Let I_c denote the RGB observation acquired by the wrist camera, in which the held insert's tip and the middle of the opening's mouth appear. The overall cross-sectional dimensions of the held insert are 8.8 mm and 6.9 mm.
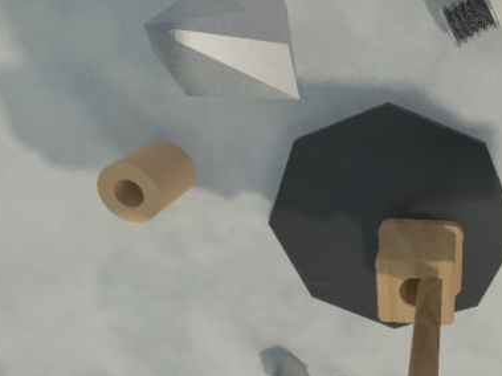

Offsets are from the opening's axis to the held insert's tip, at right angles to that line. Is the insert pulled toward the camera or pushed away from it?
pulled
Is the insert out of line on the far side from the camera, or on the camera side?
On the camera side, 4.8 mm.
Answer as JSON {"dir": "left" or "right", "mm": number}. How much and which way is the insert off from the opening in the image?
{"dir": "right", "mm": 5.0}
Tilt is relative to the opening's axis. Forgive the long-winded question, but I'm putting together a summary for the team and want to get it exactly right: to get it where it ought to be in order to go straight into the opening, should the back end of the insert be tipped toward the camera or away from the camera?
Toward
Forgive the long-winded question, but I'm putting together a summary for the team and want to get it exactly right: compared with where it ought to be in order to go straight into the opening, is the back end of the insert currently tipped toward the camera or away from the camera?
Away
